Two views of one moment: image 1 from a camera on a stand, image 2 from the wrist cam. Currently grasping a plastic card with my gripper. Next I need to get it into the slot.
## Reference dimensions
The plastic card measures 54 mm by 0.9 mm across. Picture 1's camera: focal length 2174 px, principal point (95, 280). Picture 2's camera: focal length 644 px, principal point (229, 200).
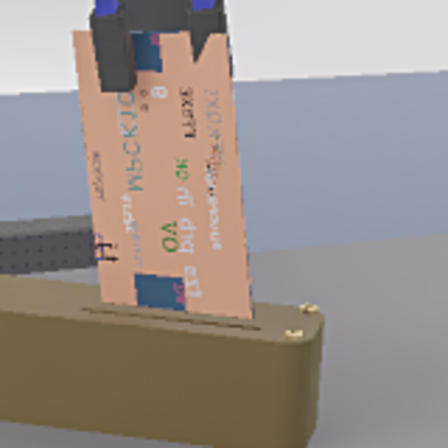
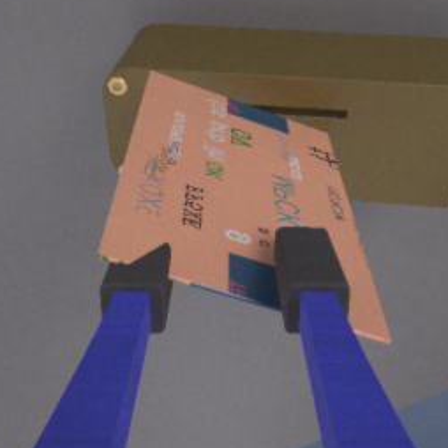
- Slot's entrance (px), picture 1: (169, 318)
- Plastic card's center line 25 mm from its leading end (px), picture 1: (168, 231)
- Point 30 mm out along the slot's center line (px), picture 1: (175, 223)
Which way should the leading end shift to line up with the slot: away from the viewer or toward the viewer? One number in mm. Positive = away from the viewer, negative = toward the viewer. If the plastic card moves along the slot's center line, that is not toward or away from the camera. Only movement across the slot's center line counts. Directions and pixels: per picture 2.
3.2
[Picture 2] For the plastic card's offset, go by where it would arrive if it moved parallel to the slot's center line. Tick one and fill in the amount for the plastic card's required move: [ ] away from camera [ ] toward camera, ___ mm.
Away from camera, 3.2 mm
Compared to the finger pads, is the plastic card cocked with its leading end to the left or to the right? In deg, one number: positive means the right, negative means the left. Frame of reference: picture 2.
0
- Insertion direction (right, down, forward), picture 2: [0.13, -0.58, 0.80]
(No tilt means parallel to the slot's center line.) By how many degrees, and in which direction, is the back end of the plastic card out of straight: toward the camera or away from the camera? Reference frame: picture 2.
6°, toward the camera
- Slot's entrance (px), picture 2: (250, 109)
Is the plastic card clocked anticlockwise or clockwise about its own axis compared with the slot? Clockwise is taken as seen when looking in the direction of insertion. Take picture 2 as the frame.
Clockwise
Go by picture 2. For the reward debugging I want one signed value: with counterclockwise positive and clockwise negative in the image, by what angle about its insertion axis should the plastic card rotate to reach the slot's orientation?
21°
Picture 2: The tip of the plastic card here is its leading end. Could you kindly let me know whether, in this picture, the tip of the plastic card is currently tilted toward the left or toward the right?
The tip is tilted toward the left.
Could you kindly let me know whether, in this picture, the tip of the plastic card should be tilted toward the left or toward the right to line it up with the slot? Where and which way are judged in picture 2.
The tip should be tilted toward the right.
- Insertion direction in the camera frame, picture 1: [-0.04, 0.96, 0.26]
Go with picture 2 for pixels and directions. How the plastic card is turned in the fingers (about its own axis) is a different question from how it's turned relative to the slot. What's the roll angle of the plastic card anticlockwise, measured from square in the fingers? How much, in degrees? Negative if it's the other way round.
-21
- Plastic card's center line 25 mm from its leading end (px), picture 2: (242, 142)
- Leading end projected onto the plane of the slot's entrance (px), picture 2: (242, 97)
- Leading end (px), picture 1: (176, 310)
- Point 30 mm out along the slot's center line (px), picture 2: (238, 164)
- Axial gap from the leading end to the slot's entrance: 4.1 mm
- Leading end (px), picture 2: (240, 103)
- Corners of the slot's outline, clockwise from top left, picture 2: (157, 99), (347, 111), (346, 119), (158, 107)
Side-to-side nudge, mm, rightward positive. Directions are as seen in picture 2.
3.2 mm
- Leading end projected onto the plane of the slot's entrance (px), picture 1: (175, 323)
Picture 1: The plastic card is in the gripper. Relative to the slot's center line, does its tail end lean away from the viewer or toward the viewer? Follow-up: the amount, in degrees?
3° toward
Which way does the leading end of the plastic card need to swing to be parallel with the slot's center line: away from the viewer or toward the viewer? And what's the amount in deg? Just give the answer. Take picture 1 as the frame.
3° toward
